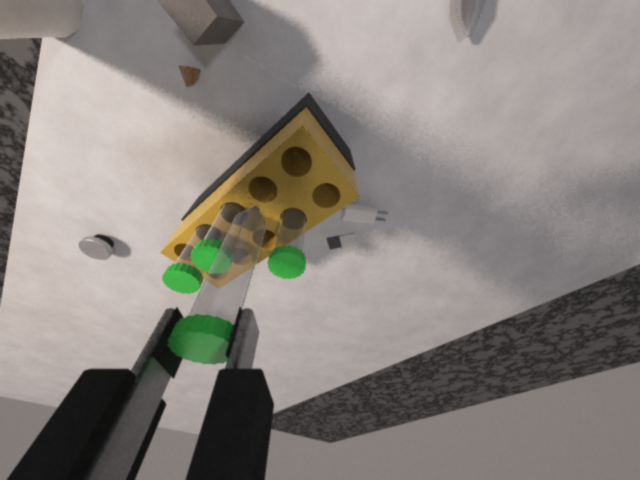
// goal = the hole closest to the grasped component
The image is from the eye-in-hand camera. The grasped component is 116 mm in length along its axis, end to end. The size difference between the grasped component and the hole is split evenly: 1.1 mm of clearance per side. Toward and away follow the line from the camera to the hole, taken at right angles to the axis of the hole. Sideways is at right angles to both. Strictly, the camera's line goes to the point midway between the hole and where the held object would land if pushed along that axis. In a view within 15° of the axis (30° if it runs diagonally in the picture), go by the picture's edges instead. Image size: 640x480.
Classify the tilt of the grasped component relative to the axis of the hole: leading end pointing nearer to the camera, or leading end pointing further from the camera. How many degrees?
0°
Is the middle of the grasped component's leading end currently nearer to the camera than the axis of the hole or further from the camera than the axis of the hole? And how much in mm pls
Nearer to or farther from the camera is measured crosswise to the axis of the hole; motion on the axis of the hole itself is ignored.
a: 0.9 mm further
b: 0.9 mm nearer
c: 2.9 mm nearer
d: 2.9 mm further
d
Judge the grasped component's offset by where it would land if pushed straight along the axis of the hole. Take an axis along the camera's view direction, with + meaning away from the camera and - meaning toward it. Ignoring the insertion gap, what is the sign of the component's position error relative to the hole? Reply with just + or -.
+
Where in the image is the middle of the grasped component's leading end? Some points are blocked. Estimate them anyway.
(255, 209)
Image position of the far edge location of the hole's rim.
(258, 201)
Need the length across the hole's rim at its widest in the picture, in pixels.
30 px
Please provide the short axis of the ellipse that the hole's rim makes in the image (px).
25 px
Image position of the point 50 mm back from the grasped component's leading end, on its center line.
(240, 250)
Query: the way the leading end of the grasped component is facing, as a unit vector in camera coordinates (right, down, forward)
[0.00, -0.63, 0.77]
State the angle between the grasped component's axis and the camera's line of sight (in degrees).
35°
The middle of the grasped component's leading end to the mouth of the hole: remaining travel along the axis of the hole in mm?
28.2 mm
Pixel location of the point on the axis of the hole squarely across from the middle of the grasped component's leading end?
(256, 206)
